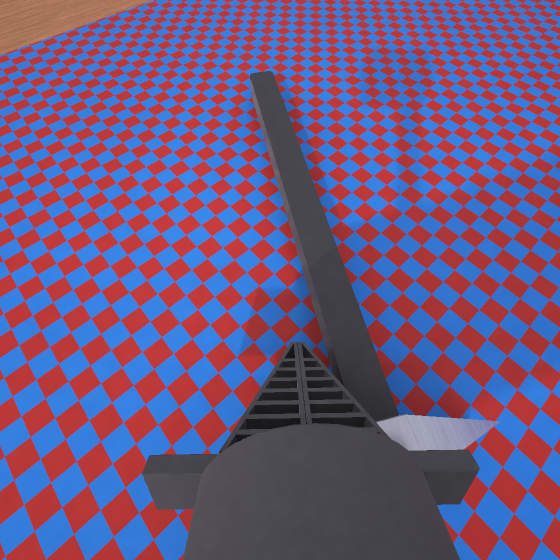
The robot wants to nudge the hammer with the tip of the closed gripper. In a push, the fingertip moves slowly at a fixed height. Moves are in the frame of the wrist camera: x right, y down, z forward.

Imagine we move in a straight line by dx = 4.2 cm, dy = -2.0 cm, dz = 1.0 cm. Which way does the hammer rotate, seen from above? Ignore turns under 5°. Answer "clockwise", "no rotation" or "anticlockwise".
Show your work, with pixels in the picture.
The push goes from [297, 351] to [377, 306].
In the picture, it goes mostly right.
The center of mass is at [358, 389].
The push's line passes above the center of mass.
Pushing right, above the center of mass, turns it clockwise.
Answer: clockwise
